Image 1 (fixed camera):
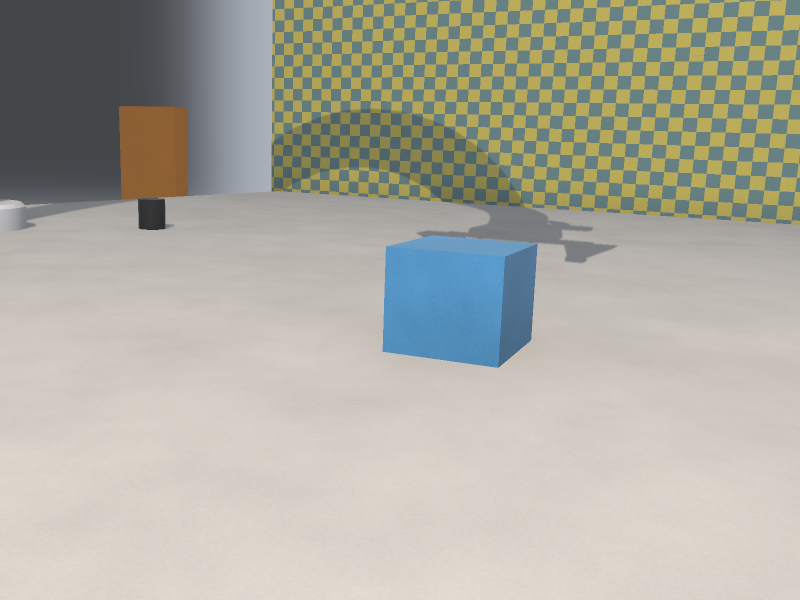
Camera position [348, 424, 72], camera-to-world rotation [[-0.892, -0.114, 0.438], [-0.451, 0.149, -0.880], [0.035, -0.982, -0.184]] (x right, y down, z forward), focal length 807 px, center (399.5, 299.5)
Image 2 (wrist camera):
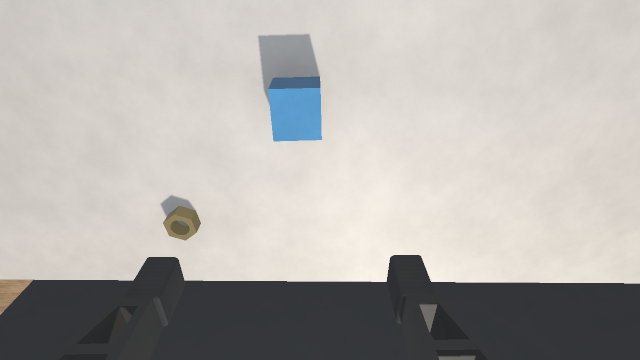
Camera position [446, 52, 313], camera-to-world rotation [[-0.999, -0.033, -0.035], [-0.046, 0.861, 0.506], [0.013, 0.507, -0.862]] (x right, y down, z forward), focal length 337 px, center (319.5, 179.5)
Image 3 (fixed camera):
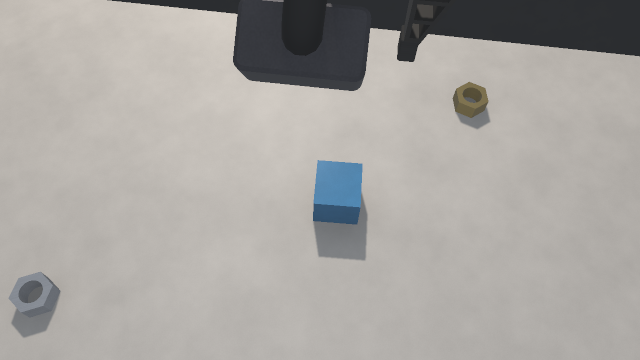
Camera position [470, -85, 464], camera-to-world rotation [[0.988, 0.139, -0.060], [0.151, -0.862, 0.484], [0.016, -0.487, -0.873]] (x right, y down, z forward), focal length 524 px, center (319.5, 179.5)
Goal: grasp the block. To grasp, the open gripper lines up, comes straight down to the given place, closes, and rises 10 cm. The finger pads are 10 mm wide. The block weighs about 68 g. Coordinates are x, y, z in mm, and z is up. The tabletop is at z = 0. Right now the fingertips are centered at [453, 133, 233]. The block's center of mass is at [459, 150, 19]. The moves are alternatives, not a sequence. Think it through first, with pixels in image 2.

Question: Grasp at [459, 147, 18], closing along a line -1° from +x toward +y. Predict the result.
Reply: Open fingertips: [258, 102] and [333, 106]
Their height above the table: 18 mm
Way in: clear.
The fingers overlap it by 20 mm from their tips.
Width at the pads: 43 mm
Once gripped, the pads press on it about 5° from head-on.
Weight: about 68 g
Center of mass: [297, 108], 3 mm horizontally from the middle of where it's gripped
The pads can hold that.
Answer: It's held firmly, and lifts cleanly.

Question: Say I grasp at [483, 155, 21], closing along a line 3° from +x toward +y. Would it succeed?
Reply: Open fingertips: [232, 113] and [307, 112]
Their height above the table: 21 mm
Way in: a finger hits the block at [308, 126].
Answer: No.

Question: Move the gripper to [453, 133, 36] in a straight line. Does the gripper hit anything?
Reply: Path of the gripper's tip: [285, 270] to [303, 95]
Height above the table: 233 mm to 36 mm
Nothing is in the way.
Answer: No

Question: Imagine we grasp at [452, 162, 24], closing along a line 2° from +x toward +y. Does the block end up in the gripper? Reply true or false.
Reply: Open fingertips: [266, 122] and [340, 123]
Their height above the table: 24 mm
Way in: clear.
The fingers overlap it by 14 mm from their tips.
Width at the pads: 43 mm
Once gripped, the pads press on it about 5° from head-on.
Weight: about 68 g
Center of mass: [297, 108], 12 mm horizontally from the middle of where it's gripped
The pads can hold that.
Answer: true

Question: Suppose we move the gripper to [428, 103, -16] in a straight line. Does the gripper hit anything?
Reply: Path of the gripper's tip: [285, 270] to [332, 47]
Height above the table: 233 mm to -16 mm
After 237 mm, a finger hits the table at [370, 46].
Answer: Yes

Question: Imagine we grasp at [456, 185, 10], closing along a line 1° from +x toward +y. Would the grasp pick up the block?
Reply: Open fingertips: [265, 138] and [333, 140]
Their height above the table: 10 mm
Way in: clear.
Between the pads: nothing. They close 5 mm to the side of it.
Answer: No
